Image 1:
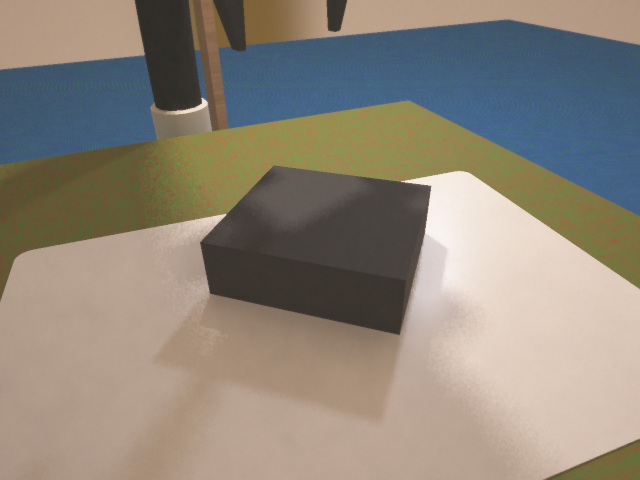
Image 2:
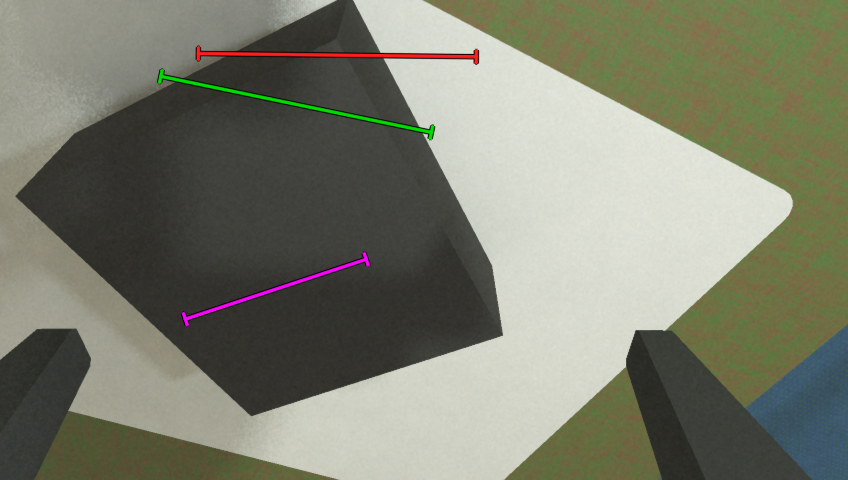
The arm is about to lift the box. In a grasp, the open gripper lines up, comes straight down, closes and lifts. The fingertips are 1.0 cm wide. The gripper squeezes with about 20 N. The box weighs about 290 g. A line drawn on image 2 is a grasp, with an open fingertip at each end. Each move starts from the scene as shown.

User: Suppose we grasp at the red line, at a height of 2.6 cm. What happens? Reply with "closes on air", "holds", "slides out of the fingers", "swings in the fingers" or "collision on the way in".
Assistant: slides out of the fingers

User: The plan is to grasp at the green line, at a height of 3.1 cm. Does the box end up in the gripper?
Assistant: No

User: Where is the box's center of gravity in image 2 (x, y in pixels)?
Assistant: [293, 236]
